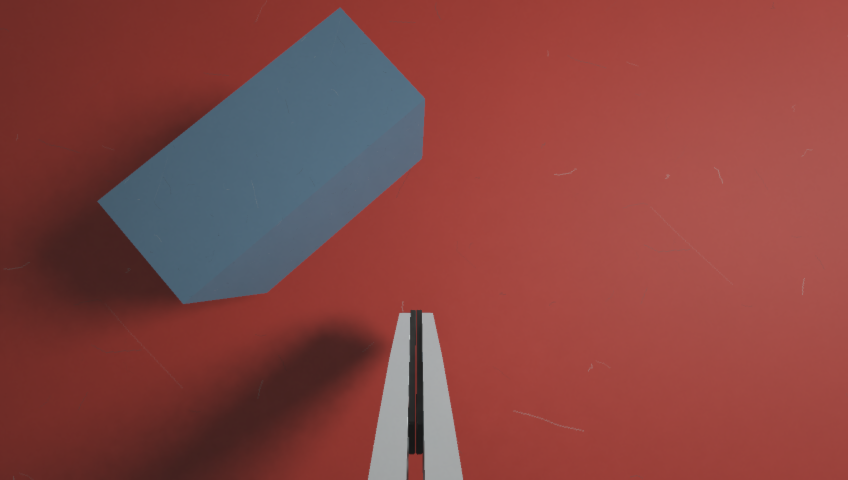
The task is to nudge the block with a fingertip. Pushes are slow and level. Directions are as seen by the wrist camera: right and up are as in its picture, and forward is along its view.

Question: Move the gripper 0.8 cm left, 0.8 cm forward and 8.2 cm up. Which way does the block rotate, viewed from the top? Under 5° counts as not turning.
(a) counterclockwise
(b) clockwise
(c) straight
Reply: a

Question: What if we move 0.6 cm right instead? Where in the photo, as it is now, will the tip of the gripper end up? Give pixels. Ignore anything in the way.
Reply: (435, 326)

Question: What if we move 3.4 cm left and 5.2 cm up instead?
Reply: (306, 156)

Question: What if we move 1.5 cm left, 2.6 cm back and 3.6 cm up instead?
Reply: (349, 201)
